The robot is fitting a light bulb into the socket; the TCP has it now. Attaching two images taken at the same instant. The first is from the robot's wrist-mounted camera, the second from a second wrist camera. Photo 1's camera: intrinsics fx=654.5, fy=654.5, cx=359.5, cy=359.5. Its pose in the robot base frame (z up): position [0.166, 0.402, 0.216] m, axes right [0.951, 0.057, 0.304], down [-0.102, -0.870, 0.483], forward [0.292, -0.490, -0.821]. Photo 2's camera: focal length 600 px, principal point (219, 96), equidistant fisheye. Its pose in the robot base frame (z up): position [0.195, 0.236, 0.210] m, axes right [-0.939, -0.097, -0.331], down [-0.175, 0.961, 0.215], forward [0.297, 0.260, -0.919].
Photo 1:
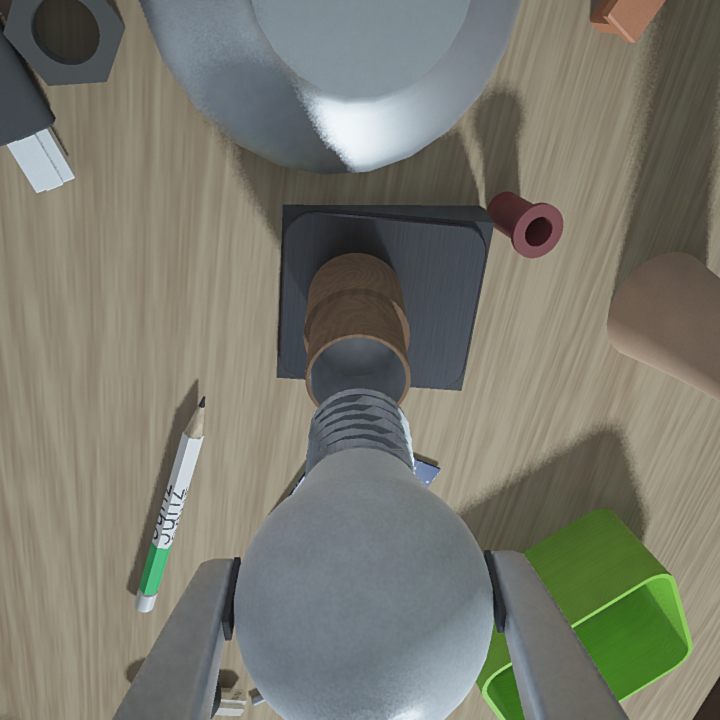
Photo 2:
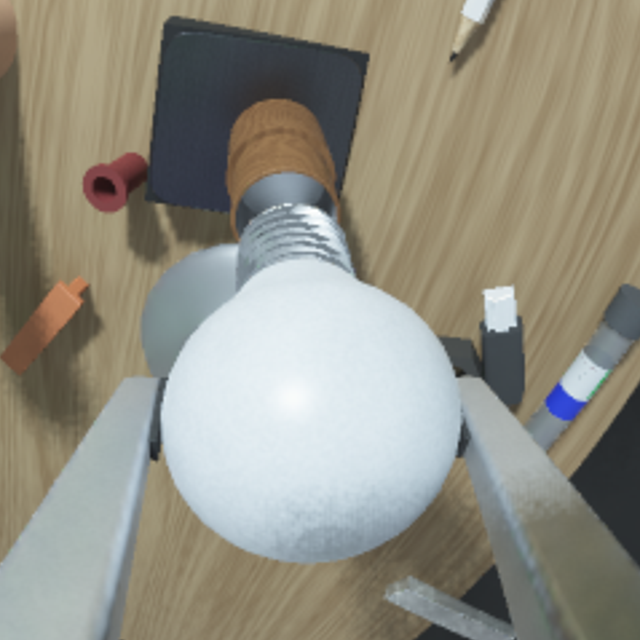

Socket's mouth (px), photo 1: (357, 380)
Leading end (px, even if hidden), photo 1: (359, 428)
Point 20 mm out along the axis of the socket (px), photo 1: (359, 420)
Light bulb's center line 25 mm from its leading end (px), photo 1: (360, 492)
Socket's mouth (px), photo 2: (286, 219)
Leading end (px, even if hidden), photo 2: (291, 249)
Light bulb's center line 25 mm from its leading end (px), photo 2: (299, 311)
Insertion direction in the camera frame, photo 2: [0.05, -0.27, 0.96]
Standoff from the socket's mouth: 20 mm
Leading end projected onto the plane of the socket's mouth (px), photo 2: (286, 211)
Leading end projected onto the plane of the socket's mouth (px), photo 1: (358, 387)
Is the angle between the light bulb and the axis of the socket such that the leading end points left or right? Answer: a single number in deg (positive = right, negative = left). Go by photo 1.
0.0
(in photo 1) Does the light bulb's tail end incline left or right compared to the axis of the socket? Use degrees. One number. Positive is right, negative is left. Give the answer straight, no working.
0.0
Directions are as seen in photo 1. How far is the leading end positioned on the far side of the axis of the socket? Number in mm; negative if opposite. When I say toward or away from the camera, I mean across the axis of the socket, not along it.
+2
